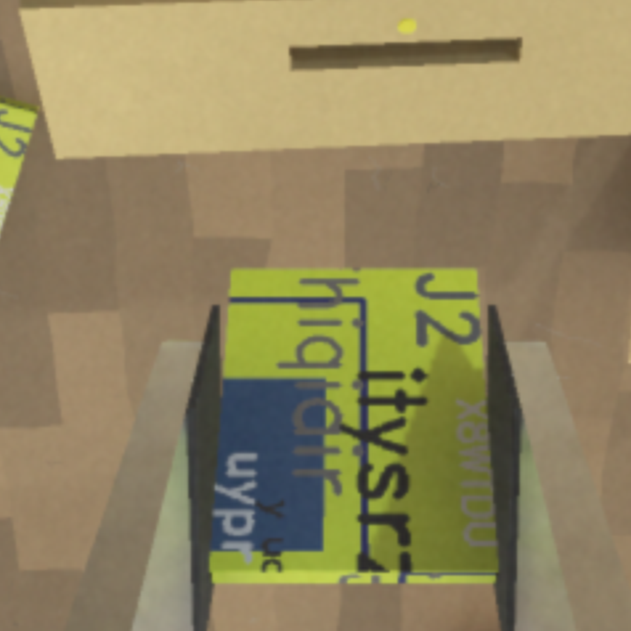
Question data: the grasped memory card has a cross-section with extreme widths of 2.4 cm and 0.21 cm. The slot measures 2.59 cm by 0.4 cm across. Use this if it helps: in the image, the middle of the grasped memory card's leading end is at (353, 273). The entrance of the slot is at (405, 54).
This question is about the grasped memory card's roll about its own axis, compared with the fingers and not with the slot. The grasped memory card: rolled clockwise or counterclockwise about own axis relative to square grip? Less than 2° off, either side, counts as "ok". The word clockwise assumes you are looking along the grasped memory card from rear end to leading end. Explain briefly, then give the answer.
Across its leading end, its midline runs from (232, 273) to (475, 273)
Square in the fingers, that would run from (232, 273) to (475, 273)
So it's rolled about 0°
Answer: ok

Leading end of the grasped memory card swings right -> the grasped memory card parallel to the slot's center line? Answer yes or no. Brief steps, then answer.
Leading end at (353, 273)
30 mm back along its center line: (353, 555)
If it were straight, that would be at (372, 567)
The difference has a component of 17.0 px left
At about 11.78 px/mm, that's 17.0 / 11.78 = 1.4 mm
Its rear end leans asin(1.4 / 30) = 3° that way, so its leading end points right
Answer: no

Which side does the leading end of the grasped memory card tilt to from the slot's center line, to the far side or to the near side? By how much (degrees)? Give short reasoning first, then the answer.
Leading end at (353, 273)
30 mm back along its center line: (353, 555)
If it were straight, that would be at (372, 567)
The difference has a component of 11.7 px to the near side
At about 4.86 px/mm, that's 11.7 / 4.86 = 2.4 mm
Its rear end leans asin(2.4 / 30) = 5° that way, so its leading end points to the far side
Answer: far side, 5°

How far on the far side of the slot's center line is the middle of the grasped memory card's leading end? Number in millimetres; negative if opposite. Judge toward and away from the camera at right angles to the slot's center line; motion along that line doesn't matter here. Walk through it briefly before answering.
Leading end at (353, 273), slot at (405, 54)
Gap along the axis ≈ 29.0 mm
Pushed straight in, it lands at (340, 56)
Its miss has a component of 3.3 px to the near side
Scale that way ≈ 6.02 px/mm
Offset = 3.3 / 6.02 = 0.5 mm
Answer: -0.5

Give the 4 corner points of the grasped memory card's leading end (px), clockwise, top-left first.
(231, 267), (476, 267), (474, 280), (232, 280)

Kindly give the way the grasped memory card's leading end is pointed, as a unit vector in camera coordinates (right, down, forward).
[0.00, -0.71, 0.71]

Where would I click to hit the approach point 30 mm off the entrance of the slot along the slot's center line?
(429, 279)

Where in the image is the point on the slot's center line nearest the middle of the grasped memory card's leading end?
(428, 270)
